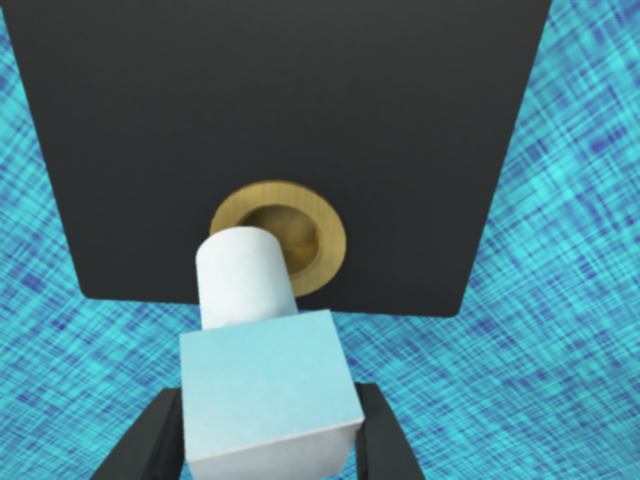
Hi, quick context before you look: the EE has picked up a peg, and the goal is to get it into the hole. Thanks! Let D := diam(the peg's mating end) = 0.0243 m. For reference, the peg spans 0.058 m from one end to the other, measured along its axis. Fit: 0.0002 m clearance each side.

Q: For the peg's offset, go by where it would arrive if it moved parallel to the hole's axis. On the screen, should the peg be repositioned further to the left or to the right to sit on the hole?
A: It should be repositioned further to the right.
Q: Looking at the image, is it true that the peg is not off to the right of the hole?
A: Yes
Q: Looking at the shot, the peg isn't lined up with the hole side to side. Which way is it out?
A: Left
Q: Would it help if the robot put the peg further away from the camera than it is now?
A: No
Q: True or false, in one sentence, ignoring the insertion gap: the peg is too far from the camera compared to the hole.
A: True, it is too far from the camera.
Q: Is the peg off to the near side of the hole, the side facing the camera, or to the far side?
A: far
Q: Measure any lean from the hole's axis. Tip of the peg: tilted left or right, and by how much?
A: Left by 18°
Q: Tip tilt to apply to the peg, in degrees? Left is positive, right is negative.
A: -18°
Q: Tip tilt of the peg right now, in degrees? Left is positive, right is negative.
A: +18°
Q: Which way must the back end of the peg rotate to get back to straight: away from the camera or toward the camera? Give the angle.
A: Toward the camera, 12°
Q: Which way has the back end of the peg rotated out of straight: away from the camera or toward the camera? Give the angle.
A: Away from the camera, 12°
